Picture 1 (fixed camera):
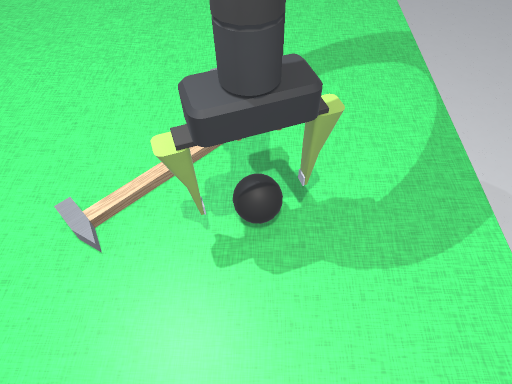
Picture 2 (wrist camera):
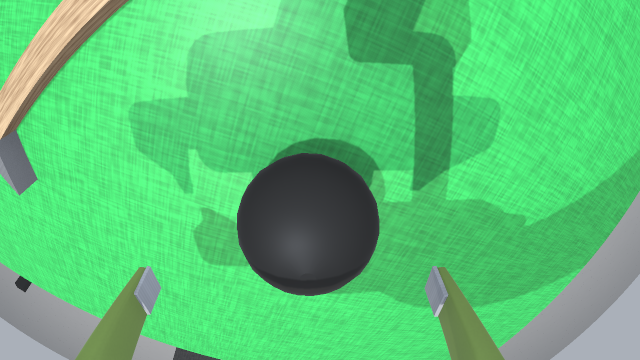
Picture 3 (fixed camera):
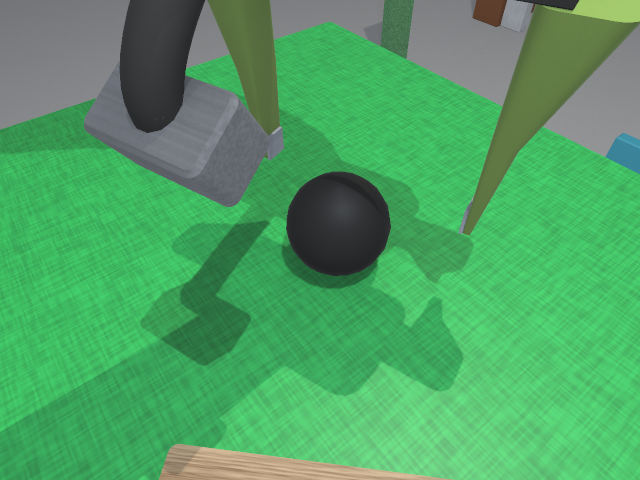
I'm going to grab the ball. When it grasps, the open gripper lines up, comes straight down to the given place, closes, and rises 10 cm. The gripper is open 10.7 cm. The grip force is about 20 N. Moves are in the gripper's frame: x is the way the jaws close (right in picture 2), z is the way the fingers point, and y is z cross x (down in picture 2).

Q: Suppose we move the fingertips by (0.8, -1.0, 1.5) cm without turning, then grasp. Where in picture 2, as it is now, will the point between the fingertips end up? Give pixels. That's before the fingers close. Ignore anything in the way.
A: (308, 236)

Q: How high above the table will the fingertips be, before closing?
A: 3.5 cm

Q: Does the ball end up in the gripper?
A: Yes
